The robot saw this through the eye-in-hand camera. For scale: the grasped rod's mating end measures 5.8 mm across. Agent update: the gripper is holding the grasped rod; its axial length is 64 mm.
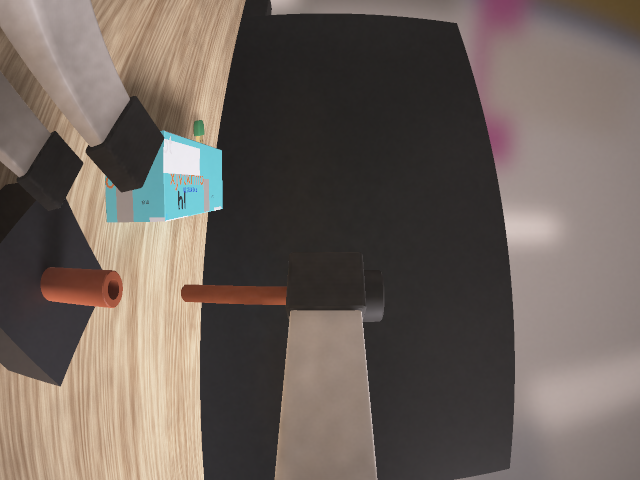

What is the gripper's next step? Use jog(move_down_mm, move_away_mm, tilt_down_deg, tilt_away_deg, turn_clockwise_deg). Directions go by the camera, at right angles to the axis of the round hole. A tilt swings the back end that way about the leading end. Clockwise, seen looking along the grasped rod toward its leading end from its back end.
jog(0.2, 0.4, 0, 0, 0)
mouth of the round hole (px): [113, 289]
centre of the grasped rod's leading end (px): [183, 292]
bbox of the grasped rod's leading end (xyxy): [180, 287, 185, 298]
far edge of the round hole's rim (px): [119, 289]
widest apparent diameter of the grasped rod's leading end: 12 px
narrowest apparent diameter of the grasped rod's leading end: 5 px
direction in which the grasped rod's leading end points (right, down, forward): [-1.00, 0.00, 0.00]
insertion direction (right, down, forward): [-1.00, 0.00, 0.00]
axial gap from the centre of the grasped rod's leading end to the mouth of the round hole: 29 mm
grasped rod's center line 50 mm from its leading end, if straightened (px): [335, 296]
